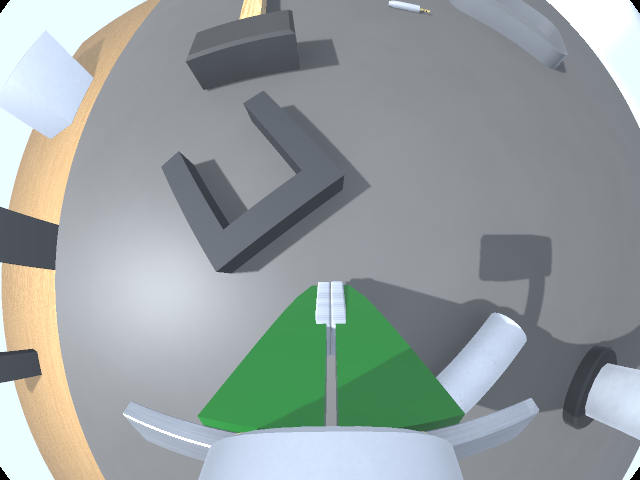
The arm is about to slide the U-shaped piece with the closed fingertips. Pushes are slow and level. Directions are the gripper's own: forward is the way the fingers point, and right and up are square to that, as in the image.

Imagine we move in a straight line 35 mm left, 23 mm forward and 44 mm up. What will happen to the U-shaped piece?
It slides along with almost no turn.

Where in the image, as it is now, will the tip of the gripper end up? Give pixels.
[264, 203]

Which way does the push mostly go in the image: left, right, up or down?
up

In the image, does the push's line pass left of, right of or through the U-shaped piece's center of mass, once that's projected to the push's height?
Through it
